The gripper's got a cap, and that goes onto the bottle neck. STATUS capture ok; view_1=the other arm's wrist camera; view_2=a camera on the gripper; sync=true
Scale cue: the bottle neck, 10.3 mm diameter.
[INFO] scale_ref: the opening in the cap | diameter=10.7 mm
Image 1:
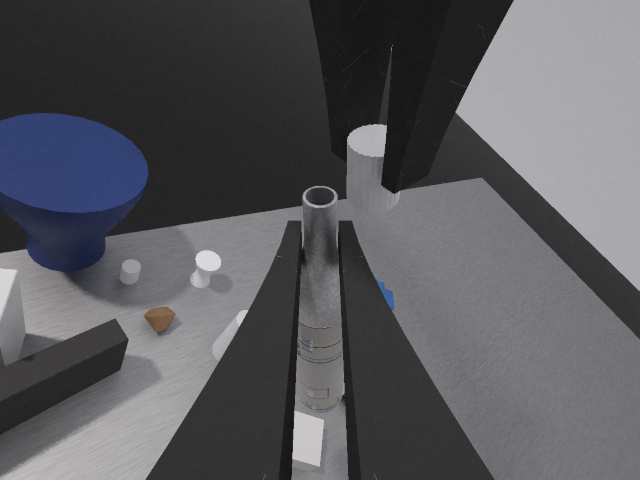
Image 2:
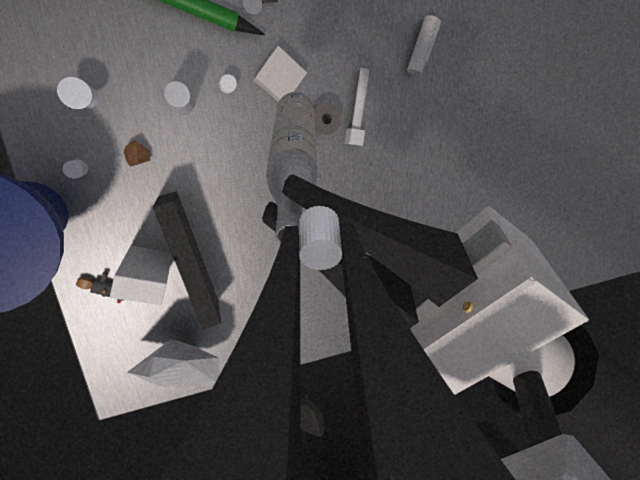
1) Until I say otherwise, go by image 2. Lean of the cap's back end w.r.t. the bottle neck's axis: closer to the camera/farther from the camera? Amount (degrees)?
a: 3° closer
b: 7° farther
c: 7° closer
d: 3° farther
d
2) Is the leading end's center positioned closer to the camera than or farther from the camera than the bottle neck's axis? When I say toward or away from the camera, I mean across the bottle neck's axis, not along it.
Closer
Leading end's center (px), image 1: (372, 195)
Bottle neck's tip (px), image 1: (319, 196)
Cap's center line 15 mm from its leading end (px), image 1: (376, 149)
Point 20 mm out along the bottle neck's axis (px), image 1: (319, 133)
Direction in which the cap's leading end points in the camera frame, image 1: [0.05, 0.68, 0.73]
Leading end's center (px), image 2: (319, 221)
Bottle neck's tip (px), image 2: (288, 236)
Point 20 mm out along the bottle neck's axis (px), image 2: (286, 272)
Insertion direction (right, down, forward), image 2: [-0.03, -0.63, 0.77]
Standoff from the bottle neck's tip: 3.4 mm
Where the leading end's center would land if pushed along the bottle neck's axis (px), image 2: (318, 216)
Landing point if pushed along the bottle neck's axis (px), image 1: (371, 204)
